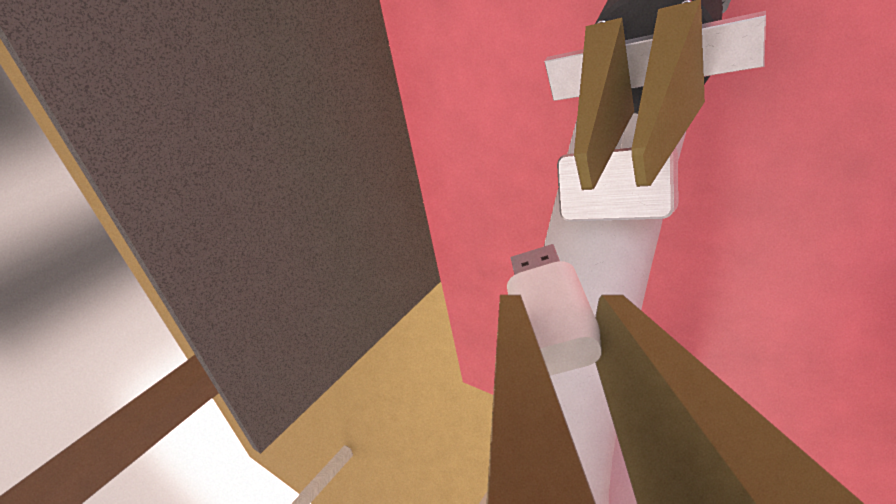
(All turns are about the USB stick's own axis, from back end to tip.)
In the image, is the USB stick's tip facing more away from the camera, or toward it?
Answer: away
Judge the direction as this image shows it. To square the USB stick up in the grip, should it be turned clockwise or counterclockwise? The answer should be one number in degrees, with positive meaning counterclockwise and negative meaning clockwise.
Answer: -20.3
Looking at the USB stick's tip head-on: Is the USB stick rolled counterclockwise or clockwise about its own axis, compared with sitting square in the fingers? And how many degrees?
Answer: clockwise, 20.3°
